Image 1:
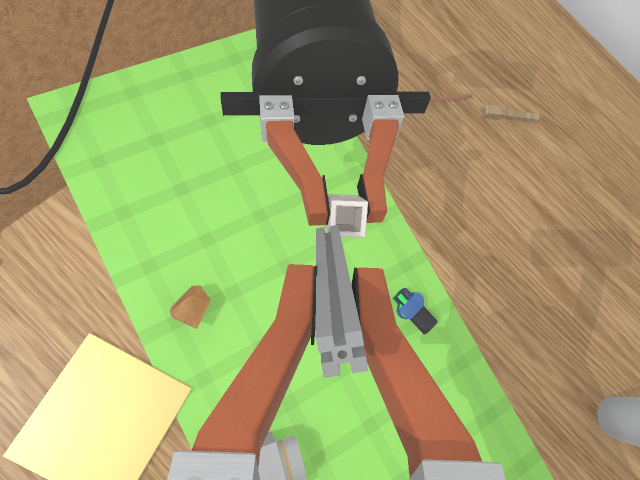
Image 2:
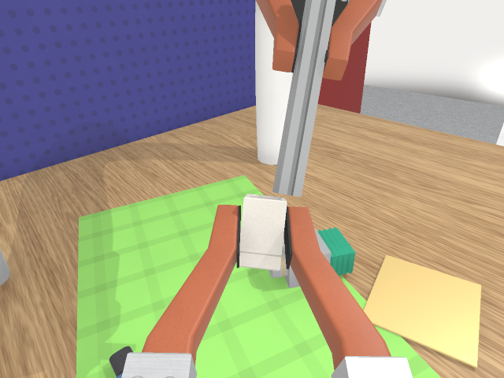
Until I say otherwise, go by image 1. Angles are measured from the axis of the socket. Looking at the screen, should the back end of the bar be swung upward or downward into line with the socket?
upward
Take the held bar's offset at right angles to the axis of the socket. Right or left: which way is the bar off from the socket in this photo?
It's off to the left.
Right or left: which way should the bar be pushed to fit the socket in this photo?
It should be pushed to the right.
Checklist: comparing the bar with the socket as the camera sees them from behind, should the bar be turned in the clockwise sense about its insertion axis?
Yes
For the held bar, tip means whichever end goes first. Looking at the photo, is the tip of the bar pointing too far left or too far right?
It's pointing too far right.
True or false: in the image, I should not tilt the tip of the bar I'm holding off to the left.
False
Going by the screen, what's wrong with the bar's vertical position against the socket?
It's low
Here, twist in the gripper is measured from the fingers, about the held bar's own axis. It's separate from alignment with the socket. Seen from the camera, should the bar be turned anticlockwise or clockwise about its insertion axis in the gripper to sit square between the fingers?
Clockwise
